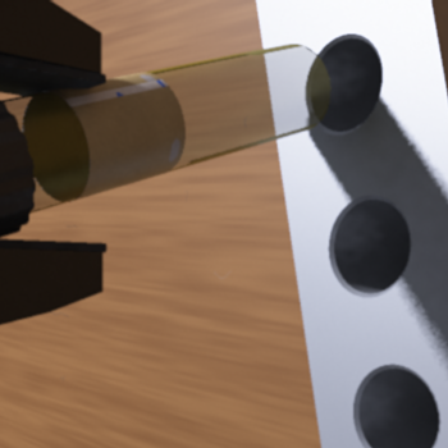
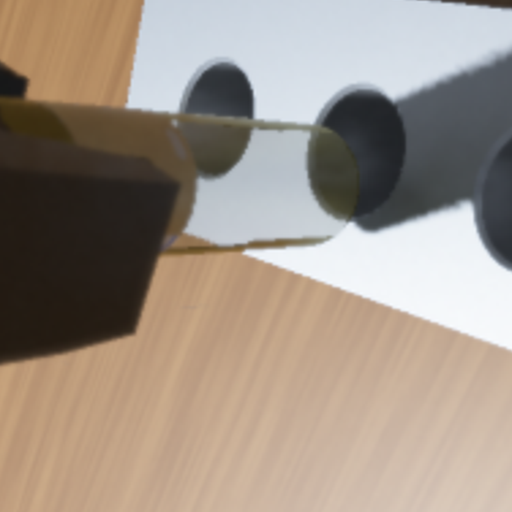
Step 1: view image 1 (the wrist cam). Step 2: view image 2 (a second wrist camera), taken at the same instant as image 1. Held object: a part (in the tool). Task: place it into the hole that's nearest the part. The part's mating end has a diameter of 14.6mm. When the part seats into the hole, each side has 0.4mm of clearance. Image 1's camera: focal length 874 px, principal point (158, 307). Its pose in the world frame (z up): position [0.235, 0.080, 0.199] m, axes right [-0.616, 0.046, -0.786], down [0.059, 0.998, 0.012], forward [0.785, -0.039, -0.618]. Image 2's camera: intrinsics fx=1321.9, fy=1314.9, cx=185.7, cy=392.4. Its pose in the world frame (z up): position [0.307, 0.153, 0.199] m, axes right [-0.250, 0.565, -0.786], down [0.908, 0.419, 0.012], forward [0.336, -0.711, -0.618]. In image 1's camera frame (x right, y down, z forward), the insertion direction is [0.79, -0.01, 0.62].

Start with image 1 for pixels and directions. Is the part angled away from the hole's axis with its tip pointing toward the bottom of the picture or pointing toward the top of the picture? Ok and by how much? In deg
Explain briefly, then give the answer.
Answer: Tip at (298, 87)
50 mm back along its center line: (61, 146)
If it were straight, that would be at (38, 33)
The difference has a component of 104.0 px toward the bottom of the picture
At about 7.72 px/mm, that's 104.0 / 7.72 = 13.5 mm
Its back end leans asin(13.5 / 50) = 16° that way, so its tip points toward the top of the picture
So: up, 16°
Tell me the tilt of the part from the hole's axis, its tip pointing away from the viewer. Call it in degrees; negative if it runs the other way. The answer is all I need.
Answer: 8
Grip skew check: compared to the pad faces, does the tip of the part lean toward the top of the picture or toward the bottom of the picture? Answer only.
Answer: up
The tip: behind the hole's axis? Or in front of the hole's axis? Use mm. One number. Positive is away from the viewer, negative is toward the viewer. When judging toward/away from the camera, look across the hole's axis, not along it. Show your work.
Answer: Image 1: tip at (298, 87), hole at (342, 84)
Image 2: tip at (309, 185), hole at (354, 152)
Let g be the gap along the axis, d the offset away from image 1's camera, and s the offset downward in image 1
s ≈ 1.9 mm
In image 1 it looks 6.9 mm out along the axis: 0.67 g + 0.75 d - 0.01 s = 6.9
In image 2 it looks 4.6 mm across the axis (down is positive): 0.83 d + 0.56 s = 4.6
Solving: g = 5.6 mm, d = 4.3 mm
So: 4.3
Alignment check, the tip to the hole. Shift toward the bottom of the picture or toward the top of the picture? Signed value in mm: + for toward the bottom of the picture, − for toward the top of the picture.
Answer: -1.9
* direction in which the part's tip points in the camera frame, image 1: [0.73, -0.31, 0.61]
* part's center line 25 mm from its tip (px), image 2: (189, 184)
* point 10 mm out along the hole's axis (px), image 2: (293, 144)
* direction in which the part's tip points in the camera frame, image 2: [0.58, -0.12, 0.81]
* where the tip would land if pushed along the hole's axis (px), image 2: (343, 189)
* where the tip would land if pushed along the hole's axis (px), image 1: (321, 92)
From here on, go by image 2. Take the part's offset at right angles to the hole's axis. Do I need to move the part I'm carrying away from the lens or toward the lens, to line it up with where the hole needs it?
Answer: I need to move it toward the lens.
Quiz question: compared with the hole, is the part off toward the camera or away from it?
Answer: Away from it
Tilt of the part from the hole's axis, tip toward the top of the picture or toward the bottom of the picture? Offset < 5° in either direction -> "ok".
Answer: ok
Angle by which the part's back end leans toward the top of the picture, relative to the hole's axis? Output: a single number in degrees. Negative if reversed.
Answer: -3
